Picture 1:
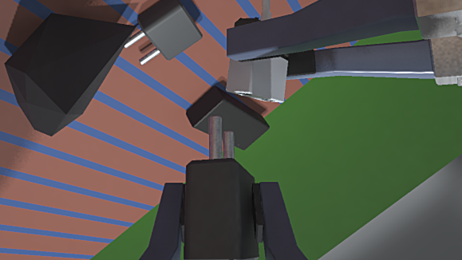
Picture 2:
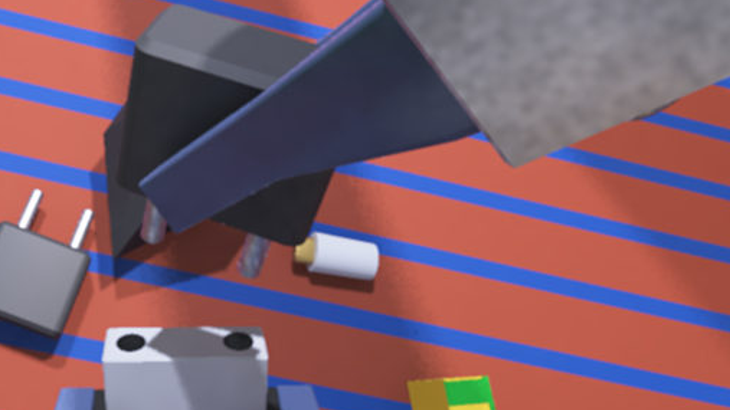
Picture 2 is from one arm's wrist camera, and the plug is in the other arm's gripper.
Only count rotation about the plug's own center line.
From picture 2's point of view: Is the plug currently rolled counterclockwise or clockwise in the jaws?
counterclockwise
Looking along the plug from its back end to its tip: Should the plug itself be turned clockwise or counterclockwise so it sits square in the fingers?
clockwise
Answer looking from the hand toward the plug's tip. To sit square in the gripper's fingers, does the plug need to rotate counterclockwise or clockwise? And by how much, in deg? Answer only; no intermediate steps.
clockwise, 14.3°
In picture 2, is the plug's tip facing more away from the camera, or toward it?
away
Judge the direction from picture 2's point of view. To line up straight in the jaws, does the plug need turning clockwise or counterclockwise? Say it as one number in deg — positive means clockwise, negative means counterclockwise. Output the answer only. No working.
+14.3
